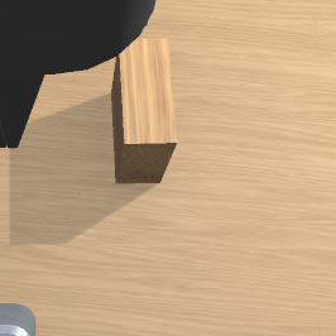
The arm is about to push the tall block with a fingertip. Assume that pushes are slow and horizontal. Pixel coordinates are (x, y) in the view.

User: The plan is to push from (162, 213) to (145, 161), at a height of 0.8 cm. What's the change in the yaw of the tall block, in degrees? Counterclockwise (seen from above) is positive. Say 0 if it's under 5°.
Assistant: 0
